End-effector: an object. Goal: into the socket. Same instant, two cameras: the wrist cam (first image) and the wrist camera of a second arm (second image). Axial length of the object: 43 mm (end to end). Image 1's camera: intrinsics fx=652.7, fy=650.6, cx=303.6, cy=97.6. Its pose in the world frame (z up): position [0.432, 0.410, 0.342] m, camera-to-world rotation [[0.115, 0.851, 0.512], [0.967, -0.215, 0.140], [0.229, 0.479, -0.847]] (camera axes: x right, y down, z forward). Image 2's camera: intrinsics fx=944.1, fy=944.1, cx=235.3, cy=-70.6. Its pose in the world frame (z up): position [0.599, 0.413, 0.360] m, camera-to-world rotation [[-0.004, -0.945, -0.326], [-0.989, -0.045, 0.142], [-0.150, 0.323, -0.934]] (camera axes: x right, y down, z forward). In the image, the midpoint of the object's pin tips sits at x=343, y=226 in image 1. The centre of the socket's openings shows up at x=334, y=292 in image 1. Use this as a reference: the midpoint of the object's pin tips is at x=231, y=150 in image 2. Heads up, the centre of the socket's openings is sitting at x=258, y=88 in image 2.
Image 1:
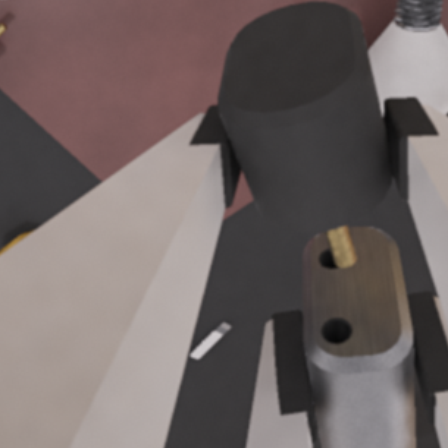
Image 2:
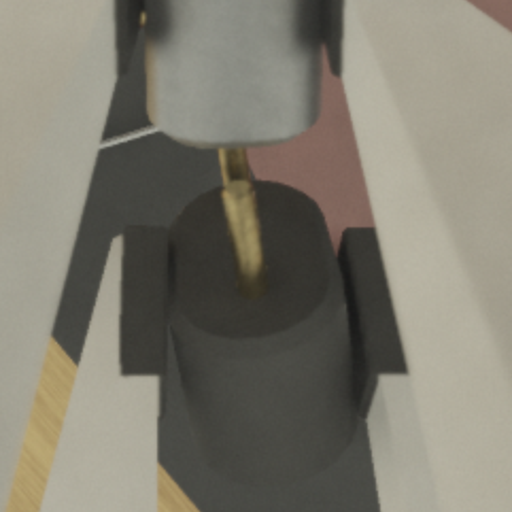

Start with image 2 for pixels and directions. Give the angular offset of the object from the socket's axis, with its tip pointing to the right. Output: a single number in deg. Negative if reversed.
-8
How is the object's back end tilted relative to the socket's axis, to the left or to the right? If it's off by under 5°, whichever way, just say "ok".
Right
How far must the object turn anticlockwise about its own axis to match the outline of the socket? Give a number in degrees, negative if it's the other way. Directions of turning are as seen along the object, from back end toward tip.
0
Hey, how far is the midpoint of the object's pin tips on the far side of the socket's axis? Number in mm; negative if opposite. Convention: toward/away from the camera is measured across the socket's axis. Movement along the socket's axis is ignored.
5.7
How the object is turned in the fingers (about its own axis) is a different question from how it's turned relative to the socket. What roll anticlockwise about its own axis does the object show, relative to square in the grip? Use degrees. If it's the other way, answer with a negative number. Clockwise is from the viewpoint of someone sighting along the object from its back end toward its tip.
0
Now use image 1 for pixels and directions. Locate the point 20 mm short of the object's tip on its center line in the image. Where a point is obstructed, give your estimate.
x=320, y=151
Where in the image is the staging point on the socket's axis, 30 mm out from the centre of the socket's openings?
x=321, y=183
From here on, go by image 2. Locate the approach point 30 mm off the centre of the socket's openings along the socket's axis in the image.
x=256, y=276
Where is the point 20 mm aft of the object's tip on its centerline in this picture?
x=250, y=265
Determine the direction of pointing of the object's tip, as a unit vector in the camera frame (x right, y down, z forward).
[-0.14, -0.94, -0.31]
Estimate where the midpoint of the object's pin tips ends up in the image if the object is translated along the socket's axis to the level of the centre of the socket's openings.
x=231, y=69
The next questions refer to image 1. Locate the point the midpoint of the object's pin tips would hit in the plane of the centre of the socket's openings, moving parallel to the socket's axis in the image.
x=347, y=269
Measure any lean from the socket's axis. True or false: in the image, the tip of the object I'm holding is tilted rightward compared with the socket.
True
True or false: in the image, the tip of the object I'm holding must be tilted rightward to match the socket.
False
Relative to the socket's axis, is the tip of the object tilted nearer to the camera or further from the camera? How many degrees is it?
1° nearer
